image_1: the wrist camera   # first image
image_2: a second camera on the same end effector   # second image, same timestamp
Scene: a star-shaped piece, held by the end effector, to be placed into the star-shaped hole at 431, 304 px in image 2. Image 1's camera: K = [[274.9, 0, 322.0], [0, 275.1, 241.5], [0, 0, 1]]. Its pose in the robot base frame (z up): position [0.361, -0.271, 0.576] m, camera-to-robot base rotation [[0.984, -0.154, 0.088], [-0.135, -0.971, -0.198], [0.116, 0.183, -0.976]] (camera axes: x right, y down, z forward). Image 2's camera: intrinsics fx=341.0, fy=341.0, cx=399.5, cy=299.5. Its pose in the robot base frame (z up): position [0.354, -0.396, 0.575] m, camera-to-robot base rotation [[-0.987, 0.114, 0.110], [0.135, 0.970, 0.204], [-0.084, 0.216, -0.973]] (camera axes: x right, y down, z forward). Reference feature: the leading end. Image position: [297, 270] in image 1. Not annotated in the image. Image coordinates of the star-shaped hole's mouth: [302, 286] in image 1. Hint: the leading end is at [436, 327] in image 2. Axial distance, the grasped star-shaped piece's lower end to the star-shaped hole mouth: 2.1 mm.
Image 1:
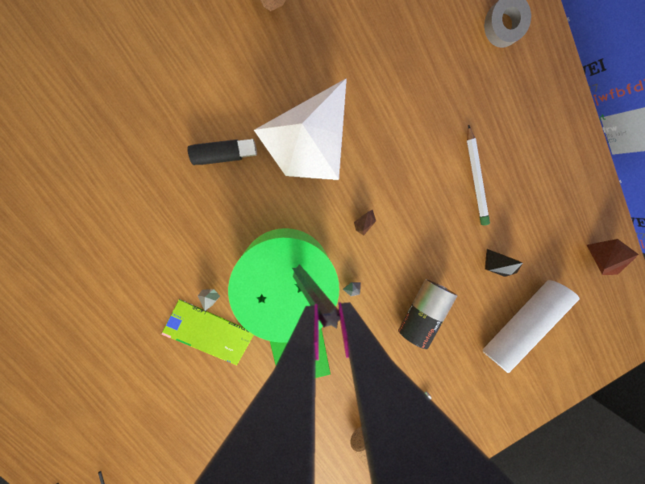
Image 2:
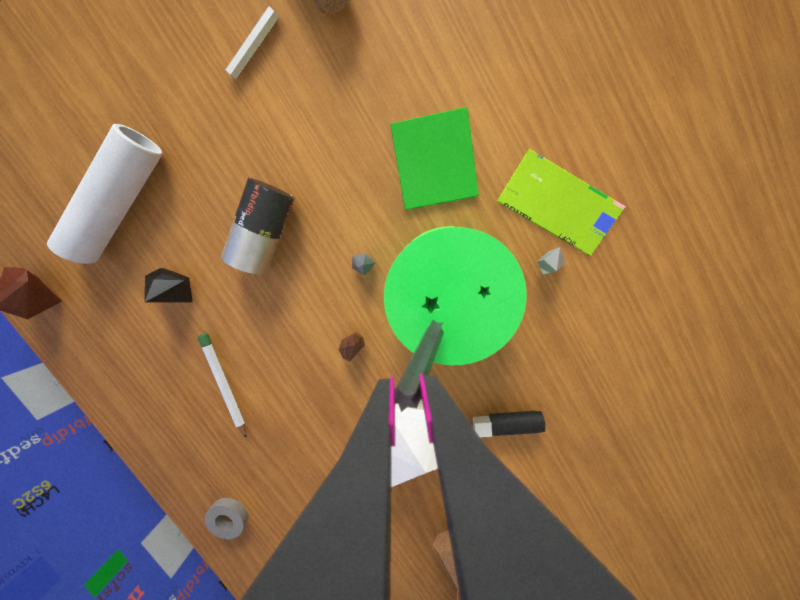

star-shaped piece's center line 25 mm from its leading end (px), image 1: [304, 280]
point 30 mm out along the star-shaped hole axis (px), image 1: [304, 301]
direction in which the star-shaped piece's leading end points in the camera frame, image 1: [-0.27, -0.15, 0.95]
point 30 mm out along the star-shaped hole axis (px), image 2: [431, 317]
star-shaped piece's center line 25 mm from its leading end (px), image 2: [430, 341]
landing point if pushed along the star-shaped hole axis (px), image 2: [436, 326]
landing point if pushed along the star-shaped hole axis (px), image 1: [297, 270]
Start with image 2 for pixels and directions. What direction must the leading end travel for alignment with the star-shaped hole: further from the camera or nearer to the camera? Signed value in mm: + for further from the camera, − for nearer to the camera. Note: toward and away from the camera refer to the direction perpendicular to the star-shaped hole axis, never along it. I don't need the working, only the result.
-14
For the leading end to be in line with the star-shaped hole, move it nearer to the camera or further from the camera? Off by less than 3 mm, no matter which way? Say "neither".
nearer
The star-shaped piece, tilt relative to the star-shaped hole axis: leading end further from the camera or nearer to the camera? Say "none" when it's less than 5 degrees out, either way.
none
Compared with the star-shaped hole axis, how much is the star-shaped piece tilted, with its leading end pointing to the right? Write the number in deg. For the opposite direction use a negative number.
9
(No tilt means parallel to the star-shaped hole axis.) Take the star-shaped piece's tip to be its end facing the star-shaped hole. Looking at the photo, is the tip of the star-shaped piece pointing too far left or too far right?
It's pointing too far right.
